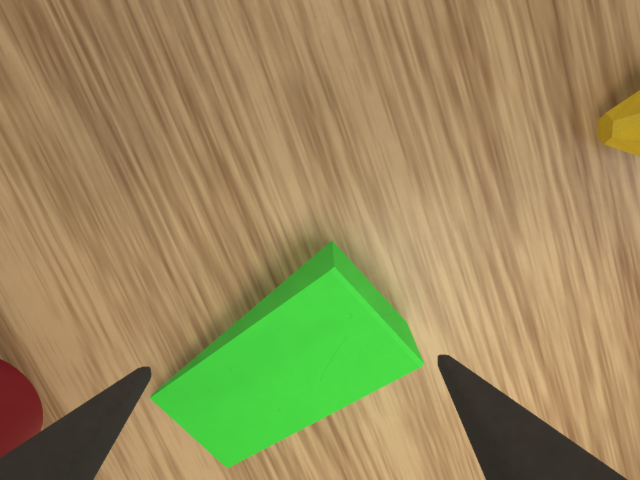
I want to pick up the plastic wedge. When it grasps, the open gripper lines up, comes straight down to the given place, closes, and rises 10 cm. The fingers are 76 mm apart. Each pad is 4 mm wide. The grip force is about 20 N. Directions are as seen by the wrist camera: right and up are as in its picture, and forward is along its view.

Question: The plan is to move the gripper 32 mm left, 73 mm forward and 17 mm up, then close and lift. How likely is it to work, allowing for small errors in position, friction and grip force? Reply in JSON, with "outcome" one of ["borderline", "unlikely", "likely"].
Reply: {"outcome": "unlikely"}
